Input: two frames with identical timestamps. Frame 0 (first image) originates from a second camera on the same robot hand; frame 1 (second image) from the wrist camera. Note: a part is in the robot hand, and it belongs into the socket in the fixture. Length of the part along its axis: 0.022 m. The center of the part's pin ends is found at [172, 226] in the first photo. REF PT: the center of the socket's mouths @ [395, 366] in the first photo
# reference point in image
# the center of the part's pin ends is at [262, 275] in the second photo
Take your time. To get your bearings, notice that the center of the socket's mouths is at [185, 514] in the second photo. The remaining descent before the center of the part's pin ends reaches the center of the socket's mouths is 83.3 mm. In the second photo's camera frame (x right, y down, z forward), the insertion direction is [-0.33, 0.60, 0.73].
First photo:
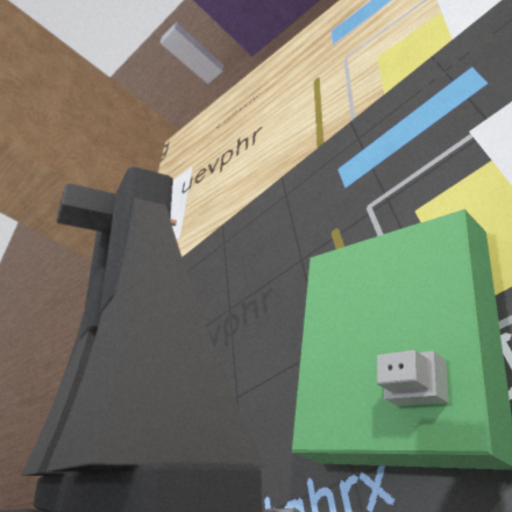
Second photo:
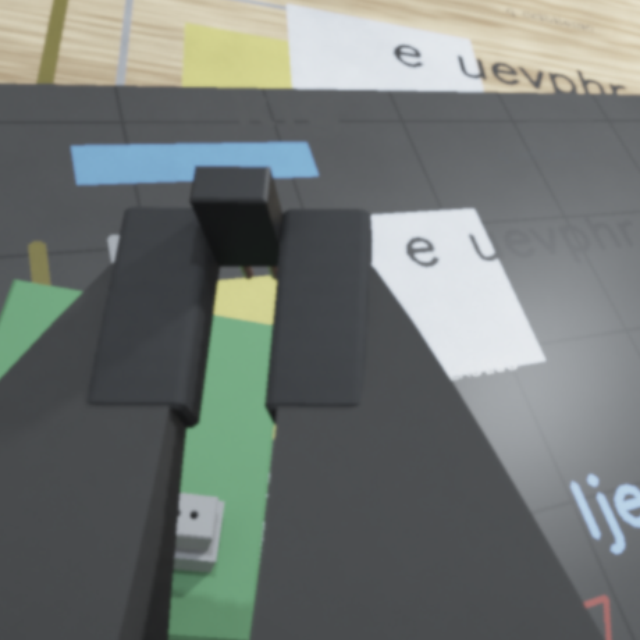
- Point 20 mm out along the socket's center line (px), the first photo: [354, 341]
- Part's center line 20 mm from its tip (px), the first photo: [71, 205]
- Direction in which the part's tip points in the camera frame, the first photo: [0.90, 0.20, 0.38]
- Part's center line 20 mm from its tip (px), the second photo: [233, 192]
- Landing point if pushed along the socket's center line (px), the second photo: [185, 511]
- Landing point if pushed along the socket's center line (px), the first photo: [394, 364]

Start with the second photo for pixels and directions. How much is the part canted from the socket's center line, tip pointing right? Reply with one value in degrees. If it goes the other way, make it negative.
16.2

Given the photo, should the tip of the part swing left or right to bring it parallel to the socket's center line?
Left

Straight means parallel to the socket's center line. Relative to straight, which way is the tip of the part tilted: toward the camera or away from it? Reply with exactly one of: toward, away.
away

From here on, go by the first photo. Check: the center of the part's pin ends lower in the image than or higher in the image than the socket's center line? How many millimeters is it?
Higher, 0.4 mm
